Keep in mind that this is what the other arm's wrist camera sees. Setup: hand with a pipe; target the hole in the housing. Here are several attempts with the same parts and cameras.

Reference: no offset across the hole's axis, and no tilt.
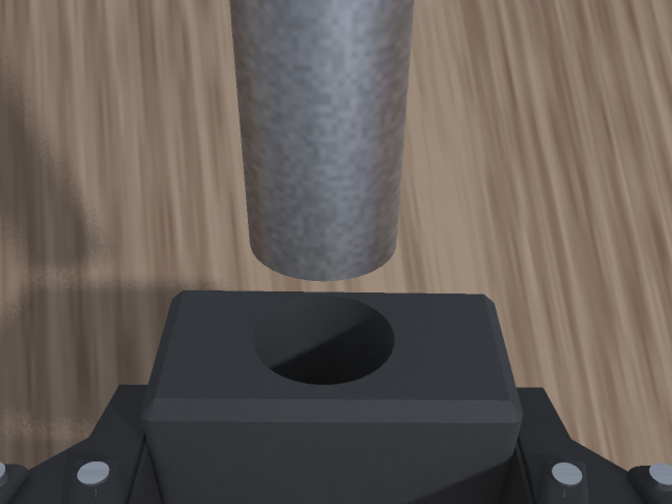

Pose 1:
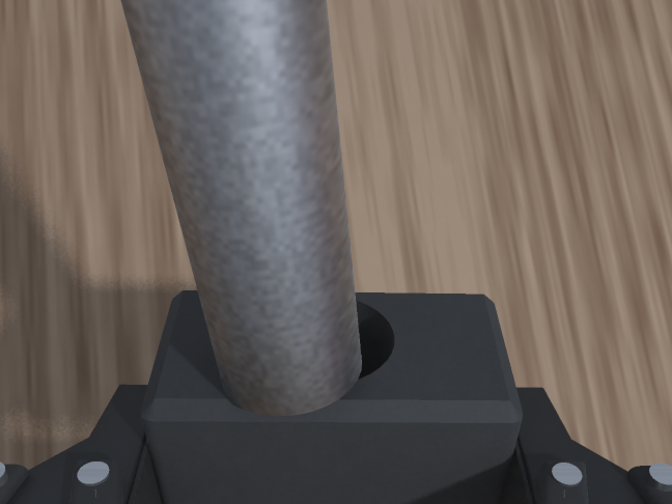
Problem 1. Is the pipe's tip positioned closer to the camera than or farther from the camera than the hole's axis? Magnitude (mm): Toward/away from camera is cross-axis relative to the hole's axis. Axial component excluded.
9.2 mm closer
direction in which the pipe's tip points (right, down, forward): [0.07, 0.75, 0.65]

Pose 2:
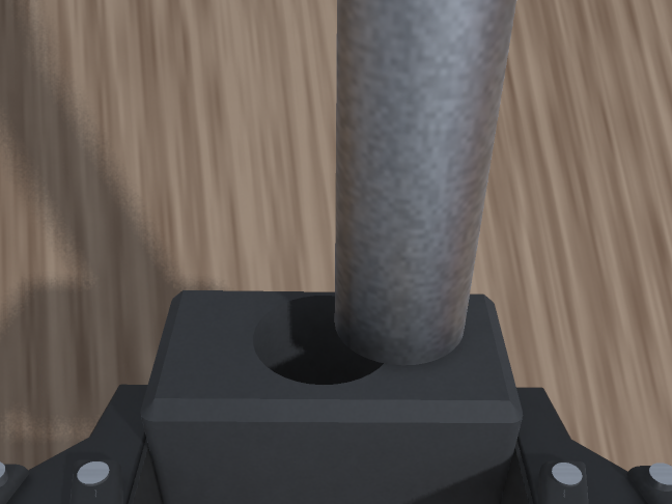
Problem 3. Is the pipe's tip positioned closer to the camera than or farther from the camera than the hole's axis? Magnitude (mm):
3.4 mm farther
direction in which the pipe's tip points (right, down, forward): [-0.03, 0.73, 0.68]
